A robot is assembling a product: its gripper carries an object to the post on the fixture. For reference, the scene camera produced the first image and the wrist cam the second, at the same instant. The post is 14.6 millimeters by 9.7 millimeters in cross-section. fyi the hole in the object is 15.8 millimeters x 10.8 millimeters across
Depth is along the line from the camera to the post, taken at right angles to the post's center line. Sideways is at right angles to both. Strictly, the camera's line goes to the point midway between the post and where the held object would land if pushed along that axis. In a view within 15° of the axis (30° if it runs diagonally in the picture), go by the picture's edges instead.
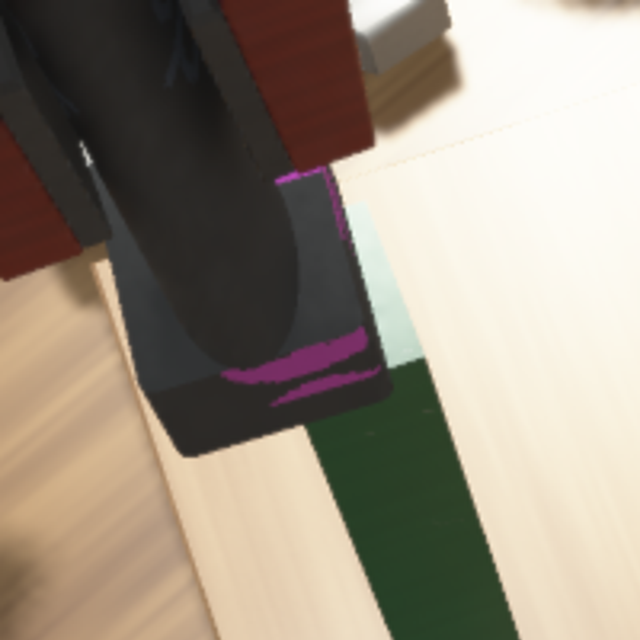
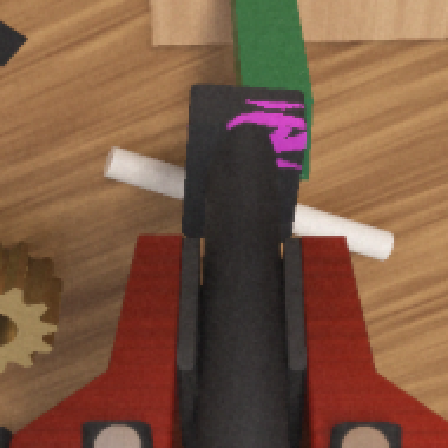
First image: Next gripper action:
Tilt the object's tail end 3° to the right, pivoting on its leading end. Roll it 5° anticlockwise, as seen from its tail end. Shift the object 5.0 mm to the right. Then guide it straight on.
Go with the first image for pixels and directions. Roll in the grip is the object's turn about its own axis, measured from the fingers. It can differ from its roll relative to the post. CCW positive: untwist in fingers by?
+5°
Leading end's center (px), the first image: (259, 314)
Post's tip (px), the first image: (330, 298)
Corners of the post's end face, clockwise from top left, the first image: (236, 243), (365, 200), (425, 355), (293, 400)
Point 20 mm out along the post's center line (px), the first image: (263, 119)
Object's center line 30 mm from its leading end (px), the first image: (124, 44)
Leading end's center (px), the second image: (241, 144)
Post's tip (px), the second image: (277, 141)
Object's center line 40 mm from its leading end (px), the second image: (241, 364)
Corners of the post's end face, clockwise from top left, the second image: (243, 100), (313, 99), (309, 180), (242, 182)
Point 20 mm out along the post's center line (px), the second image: (287, 238)
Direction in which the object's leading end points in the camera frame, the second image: [0.02, -0.63, 0.78]
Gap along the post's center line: 0.6 mm
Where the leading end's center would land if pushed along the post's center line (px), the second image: (241, 141)
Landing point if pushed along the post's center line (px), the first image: (261, 319)
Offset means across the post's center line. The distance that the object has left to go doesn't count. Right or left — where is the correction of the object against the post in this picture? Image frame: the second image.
Right
